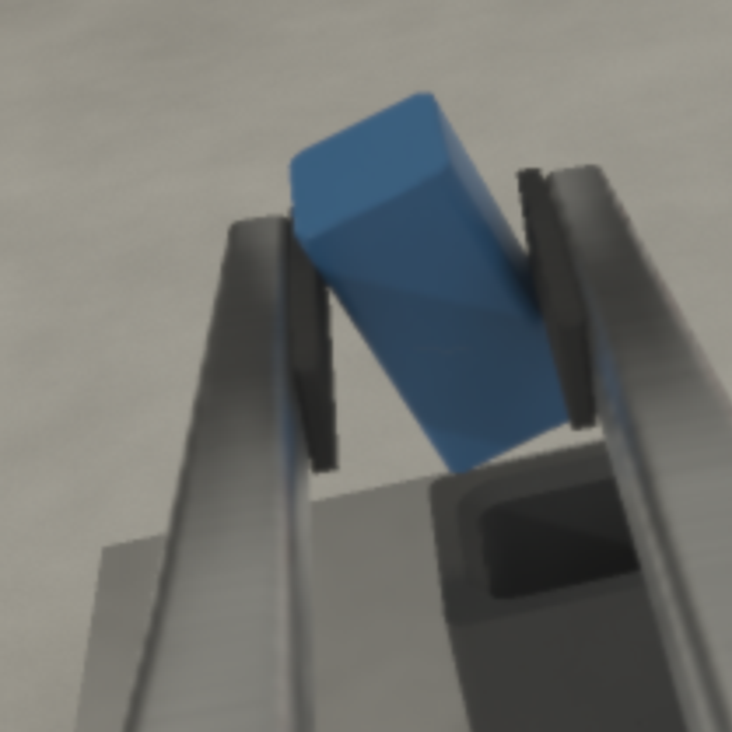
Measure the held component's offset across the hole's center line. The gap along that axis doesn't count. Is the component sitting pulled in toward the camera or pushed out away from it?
Pushed out away from the camera, 3 mm.

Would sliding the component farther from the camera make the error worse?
Yes

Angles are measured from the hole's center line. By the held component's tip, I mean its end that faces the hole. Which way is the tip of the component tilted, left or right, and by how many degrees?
Right, 16 degrees

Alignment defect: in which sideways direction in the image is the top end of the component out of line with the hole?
Left

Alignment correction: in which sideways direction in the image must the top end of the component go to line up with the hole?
Right

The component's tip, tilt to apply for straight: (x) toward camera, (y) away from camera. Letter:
x

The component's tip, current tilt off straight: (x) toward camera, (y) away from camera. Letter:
y

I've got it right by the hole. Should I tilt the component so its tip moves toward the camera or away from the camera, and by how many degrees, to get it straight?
Tip toward the camera, 9°

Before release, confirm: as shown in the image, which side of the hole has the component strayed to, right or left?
Left

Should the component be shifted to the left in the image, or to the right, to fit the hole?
It should be shifted to the right.
